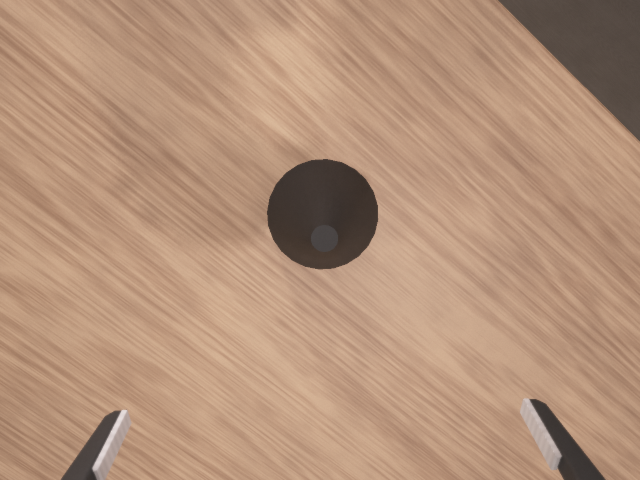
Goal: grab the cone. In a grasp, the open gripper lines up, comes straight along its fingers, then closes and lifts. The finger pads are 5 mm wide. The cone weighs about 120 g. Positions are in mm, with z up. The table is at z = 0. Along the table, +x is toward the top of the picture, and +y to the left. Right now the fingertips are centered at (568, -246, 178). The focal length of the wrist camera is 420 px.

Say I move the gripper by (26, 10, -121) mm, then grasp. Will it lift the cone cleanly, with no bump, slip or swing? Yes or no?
Yes

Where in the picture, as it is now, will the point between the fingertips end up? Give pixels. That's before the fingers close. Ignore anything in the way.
(301, 226)

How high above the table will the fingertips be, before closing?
57 mm

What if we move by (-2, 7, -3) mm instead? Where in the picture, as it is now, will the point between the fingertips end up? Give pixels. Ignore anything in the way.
(296, 409)

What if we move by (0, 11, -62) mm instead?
(295, 316)
